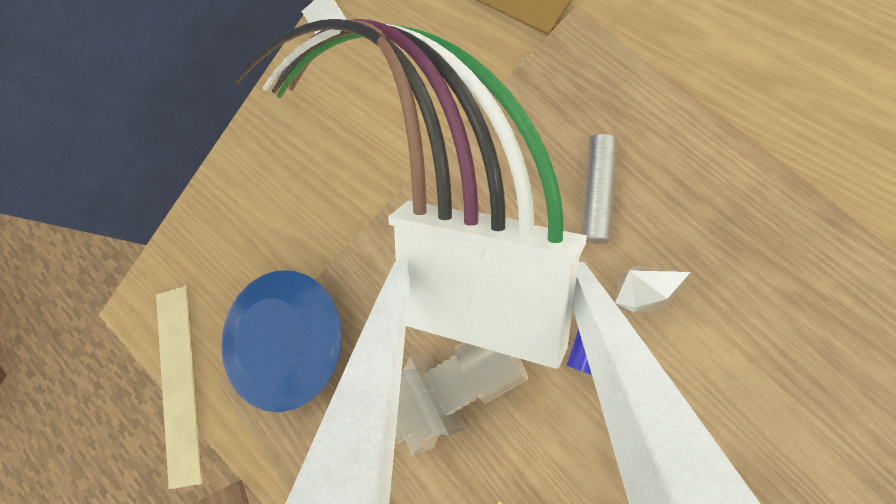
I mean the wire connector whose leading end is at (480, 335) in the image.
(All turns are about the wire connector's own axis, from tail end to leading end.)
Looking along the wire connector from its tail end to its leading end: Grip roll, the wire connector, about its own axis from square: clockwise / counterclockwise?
Clockwise

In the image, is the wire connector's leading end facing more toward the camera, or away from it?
Away
